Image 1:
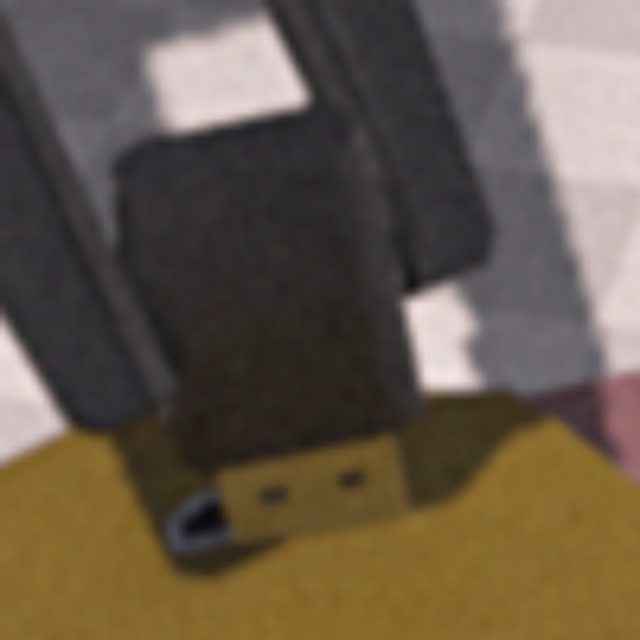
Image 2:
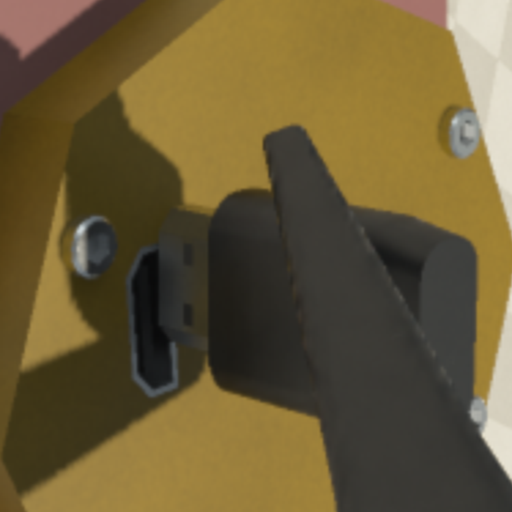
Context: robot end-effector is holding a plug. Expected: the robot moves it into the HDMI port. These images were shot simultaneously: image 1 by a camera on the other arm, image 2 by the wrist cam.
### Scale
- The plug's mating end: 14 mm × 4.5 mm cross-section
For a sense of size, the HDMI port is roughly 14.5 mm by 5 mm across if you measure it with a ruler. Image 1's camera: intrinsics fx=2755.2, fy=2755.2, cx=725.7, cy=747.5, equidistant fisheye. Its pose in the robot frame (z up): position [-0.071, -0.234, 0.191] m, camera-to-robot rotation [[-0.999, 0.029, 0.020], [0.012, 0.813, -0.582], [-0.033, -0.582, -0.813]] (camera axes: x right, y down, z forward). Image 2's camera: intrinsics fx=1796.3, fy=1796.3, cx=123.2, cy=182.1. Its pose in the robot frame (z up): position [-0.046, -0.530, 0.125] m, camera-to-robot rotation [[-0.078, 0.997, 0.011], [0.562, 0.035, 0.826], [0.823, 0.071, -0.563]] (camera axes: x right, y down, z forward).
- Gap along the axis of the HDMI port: 0 mm
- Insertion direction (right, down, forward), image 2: [-0.69, -0.11, 0.71]
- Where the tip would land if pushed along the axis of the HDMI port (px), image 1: (322,515)
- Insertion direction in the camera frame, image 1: [0.09, 0.73, 0.68]
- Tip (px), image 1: (321,513)
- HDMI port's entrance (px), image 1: (264,505)
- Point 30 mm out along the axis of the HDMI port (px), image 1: (189,187)
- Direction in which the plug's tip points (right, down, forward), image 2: [-0.69, -0.13, 0.71]
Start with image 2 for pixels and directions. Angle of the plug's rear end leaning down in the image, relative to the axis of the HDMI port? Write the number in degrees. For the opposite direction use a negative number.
1
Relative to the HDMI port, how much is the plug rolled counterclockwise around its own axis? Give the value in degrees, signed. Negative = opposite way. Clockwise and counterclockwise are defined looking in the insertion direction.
-4
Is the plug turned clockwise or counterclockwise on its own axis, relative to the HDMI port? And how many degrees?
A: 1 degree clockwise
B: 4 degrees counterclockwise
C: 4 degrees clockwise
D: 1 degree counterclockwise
C
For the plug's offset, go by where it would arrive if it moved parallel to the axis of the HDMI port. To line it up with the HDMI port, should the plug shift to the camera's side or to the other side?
the camera's side
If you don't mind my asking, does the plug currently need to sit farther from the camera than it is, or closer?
closer
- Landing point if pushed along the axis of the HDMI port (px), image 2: (171,273)
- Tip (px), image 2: (173,273)
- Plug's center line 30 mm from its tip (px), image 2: (410,329)
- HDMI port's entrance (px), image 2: (151,321)
